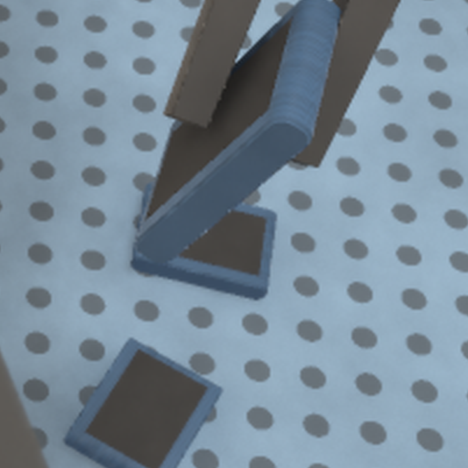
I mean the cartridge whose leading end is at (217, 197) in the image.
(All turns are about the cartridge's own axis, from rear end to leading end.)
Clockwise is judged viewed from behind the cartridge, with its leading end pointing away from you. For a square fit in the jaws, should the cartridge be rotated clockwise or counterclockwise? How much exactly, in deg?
clockwise, 15 degrees

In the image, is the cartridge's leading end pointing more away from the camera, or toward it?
toward

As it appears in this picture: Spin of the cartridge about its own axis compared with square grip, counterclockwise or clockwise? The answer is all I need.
clockwise
